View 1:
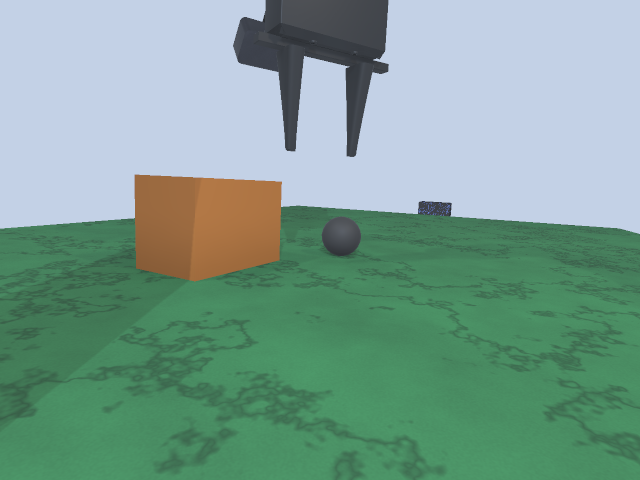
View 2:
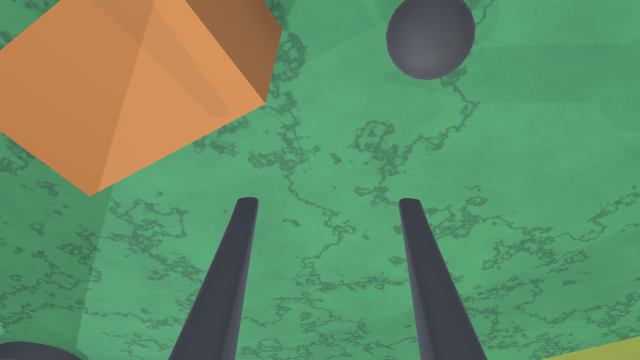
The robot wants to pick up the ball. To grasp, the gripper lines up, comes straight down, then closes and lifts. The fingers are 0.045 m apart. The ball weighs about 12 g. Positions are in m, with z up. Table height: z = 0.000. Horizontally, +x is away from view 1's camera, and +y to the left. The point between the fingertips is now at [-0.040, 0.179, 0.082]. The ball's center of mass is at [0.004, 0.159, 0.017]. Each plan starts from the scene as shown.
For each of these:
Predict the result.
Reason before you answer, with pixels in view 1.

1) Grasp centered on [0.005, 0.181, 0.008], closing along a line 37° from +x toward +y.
Open fingertips: [301, 241] and [332, 249]
Their height above the table: 0.008 m
Way in: a finger hits the ball at [335, 235].
Answer: A finger hits the ball on the way in.

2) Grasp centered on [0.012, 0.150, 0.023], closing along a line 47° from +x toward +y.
Open fingertips: [331, 225] and [371, 231]
Their height above the table: 0.023 m
Way in: clear.
The fingers overlap it by 0.007 m from their tips.
They meet a corner or a slope.
That's too steep for friction to hold.
Answer: It slips out as the fingers close.

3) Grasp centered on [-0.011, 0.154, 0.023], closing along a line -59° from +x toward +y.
Open fingertips: [325, 232] and [369, 231]
Their height above the table: 0.023 m
Way in: clear.
The fingers overlap it by 0.006 m from their tips.
They only catch its edge, so the first finger pushes it aside.
Answer: A finger catches its edge, and pushes it aside.

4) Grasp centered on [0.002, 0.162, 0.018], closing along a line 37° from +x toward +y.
Open fingertips: [321, 231] and [355, 237]
Their height above the table: 0.018 m
Way in: clear.
The fingers overlap it by 0.015 m from their tips.
Width at the pads: 0.031 m
Once gripped, the pads press on it about 15° from head-on.
Weight: about 12 g
Center of mass: [341, 236], 0.004 m horizontally from the middle of where it's gripped
The pads can hold that.
Answer: It's held firmly, and lifts cleanly.
